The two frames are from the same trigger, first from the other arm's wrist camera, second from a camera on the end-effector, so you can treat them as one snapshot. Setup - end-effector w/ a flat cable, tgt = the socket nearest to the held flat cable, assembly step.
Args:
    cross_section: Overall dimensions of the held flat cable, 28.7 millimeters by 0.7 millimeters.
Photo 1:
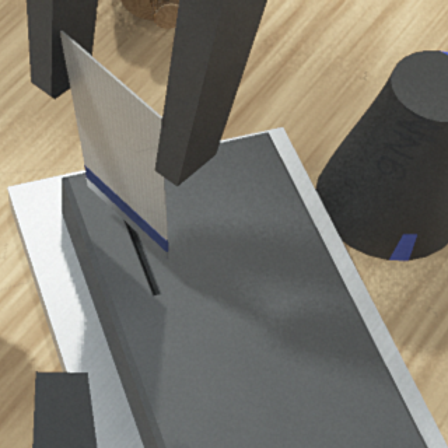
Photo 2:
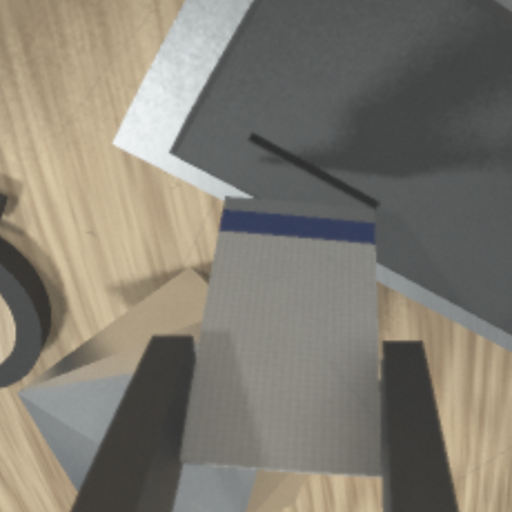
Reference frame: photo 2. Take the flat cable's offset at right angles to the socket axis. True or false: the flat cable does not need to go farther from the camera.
True

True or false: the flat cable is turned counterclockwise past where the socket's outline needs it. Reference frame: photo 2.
True

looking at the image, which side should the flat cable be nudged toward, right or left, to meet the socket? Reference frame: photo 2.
right

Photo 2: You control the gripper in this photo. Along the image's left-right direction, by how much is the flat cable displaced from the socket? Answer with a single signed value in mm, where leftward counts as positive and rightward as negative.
+2.4 mm

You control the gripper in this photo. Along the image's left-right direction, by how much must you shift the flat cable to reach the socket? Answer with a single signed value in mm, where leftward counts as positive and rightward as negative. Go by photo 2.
-2.4 mm

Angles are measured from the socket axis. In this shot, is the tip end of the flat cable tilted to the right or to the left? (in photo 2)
It's tilted to the left.

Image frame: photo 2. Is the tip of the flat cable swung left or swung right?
It's swung left.

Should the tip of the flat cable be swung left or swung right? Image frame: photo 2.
It should be swung right.

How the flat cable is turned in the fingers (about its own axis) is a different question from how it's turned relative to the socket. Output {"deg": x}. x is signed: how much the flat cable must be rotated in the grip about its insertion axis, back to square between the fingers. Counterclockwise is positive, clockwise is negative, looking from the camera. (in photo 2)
{"deg": 6.0}

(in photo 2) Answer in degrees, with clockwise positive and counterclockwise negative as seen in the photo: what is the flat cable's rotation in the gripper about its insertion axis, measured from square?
+6.0°

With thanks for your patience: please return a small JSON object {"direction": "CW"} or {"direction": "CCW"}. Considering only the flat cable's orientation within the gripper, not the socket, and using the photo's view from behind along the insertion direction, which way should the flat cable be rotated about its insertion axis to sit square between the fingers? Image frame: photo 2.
{"direction": "CCW"}

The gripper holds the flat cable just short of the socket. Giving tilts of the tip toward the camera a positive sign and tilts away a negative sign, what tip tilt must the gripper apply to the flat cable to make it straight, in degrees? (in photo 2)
-10.5°

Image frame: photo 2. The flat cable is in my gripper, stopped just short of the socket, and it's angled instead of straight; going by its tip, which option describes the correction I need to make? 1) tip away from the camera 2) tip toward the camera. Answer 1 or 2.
1
